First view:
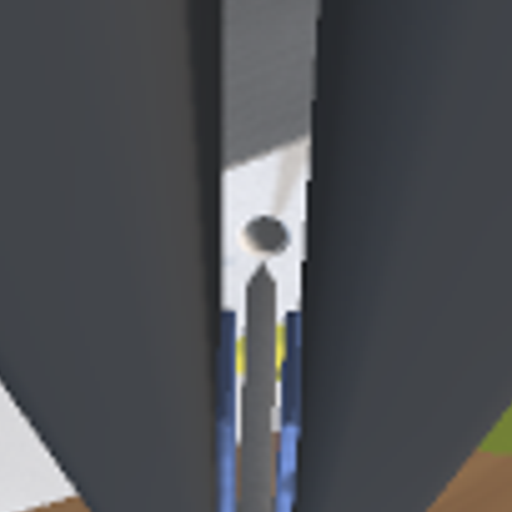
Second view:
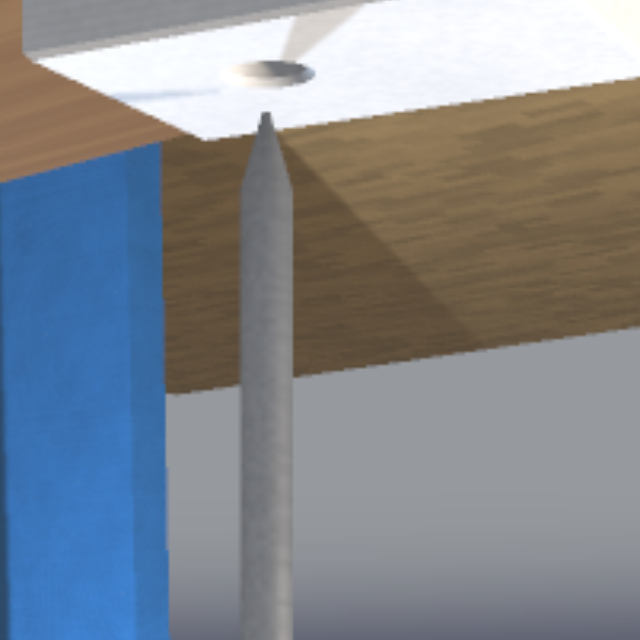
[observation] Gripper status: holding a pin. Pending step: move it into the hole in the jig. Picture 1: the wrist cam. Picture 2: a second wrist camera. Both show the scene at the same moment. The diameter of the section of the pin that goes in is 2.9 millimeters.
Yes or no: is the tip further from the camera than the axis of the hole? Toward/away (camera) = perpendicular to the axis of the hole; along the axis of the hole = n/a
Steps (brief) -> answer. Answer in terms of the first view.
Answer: The first view: tip at (262, 264), hole at (264, 237)
The second view: tip at (266, 112), hole at (267, 74)
Let g be the gap along the axis, d the offset away from the first view's camera, and s the offset to the right in the first view
s ≈ -0.1 mm
In the first view it looks 2.7 mm out along the axis: 0.59 g + 0.81 d = 2.7
In the second view it looks 2.0 mm out along the axis: 0.96 g + 0.26 d = 2.0
Solving: g = 1.5 mm, d = 2.3 mm
Answer: yes
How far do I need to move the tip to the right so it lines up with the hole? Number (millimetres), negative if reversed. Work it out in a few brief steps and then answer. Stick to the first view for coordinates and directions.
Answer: Tip at (262, 264), hole at (264, 237)
Gap along the axis ≈ 1.4 mm
Pushed straight in, it lands at (262, 255)
Its miss has a component of 1.5 px to the left
Scale that way ≈ 10.2 px/mm
Offset = 1.5 / 10.2 = 0.1 mm
Answer: 0.1
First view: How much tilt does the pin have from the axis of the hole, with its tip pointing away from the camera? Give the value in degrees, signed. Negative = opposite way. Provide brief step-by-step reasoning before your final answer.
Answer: If it were straight, the pin would be seen about 37° from end-on
It's seen about 32° from end-on
Its back end leans 37 - 32 = 5° nearer to the camera, so its tip points further from the camera
Answer: 5
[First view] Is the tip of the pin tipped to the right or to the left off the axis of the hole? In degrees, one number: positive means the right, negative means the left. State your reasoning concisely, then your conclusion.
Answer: Tip at (262, 264)
30 mm back along its center line: (256, 453)
If it were straight, that would be at (261, 479)
The difference has a component of 4.7 px to the left
At about 11.9 px/mm, that's 4.7 / 11.9 = 0.4 mm
Its back end leans asin(0.4 / 30) = 1° that way, so its tip points to the right
Answer: 1
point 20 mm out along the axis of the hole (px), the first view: (263, 370)
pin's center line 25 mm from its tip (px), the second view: (266, 567)
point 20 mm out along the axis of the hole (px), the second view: (273, 451)
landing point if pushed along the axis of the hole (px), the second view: (265, 86)
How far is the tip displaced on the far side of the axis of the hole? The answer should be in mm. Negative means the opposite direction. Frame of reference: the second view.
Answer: 2.3
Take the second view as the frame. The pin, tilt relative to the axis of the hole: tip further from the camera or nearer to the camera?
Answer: further
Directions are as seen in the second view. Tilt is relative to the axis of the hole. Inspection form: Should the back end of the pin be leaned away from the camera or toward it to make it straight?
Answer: The back end should be leaned 5° away from the camera.
